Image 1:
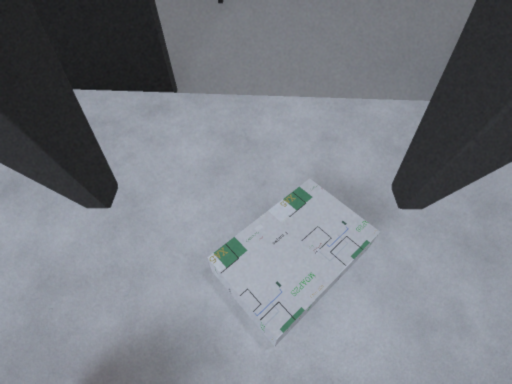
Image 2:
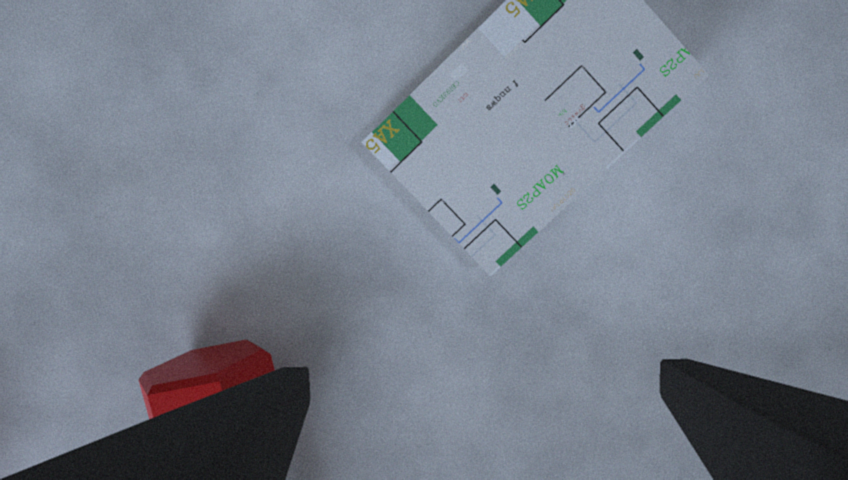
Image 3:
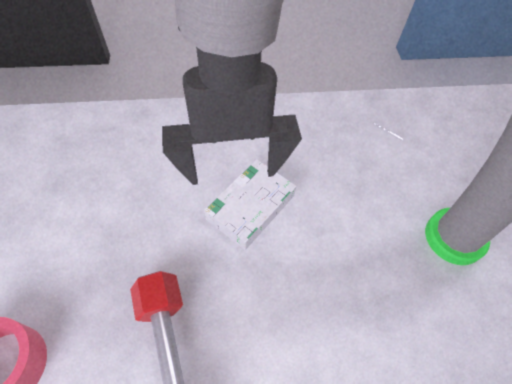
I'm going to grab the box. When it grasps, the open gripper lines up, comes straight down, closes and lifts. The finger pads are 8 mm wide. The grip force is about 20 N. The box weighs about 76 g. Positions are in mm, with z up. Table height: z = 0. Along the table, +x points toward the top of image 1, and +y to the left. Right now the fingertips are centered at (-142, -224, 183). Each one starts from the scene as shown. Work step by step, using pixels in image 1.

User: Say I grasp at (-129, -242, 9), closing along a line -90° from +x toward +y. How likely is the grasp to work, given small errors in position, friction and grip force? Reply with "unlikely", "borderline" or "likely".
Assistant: Open fingertips: (230, 312) and (327, 313)
Their height above the table: 9 mm
Way in: clear.
The fingers overlap it by 21 mm from their tips.
They meet a corner or a slope.
That's too steep for friction to hold.
Answer: unlikely

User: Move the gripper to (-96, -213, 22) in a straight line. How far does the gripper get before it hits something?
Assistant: Path of the gripper's tip: (254, 197) to (243, 266)
Height above the table: 183 mm to 22 mm
After 160 mm, a finger hits the box at (296, 269).
Answer: About 160 mm
